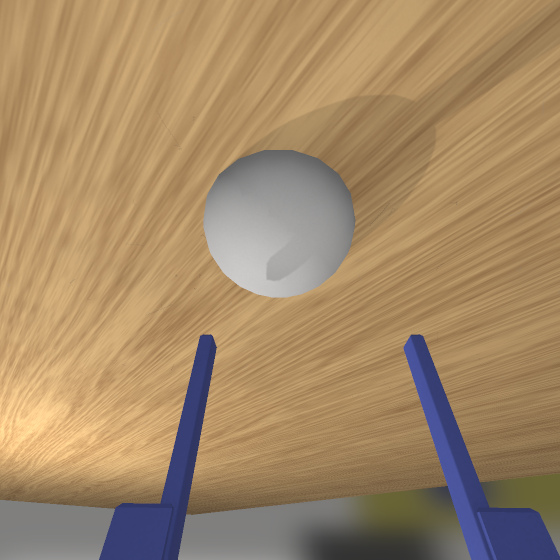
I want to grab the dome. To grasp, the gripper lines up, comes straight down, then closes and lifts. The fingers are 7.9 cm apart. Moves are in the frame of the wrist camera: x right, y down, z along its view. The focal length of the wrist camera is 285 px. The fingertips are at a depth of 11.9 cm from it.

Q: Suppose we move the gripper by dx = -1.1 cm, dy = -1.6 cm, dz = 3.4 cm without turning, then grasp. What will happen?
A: A finger catches its edge, and pushes it aside.

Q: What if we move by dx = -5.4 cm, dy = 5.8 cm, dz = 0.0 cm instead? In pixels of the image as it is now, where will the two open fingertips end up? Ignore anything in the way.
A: (87, 477) and (275, 479)

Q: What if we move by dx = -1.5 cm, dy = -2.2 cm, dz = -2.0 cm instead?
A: (161, 288) and (388, 288)

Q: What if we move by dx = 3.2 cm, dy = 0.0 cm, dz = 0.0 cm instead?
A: (292, 339) and (483, 339)

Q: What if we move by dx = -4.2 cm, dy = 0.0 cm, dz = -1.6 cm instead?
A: (90, 348) and (307, 348)

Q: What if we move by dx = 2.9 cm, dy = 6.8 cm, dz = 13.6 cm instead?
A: (282, 383) and (371, 384)

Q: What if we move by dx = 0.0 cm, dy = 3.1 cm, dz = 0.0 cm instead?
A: (215, 413) and (405, 414)

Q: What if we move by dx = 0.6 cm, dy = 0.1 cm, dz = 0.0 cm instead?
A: (229, 342) and (419, 342)

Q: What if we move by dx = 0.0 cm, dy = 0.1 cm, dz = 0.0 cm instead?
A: (215, 341) and (405, 341)
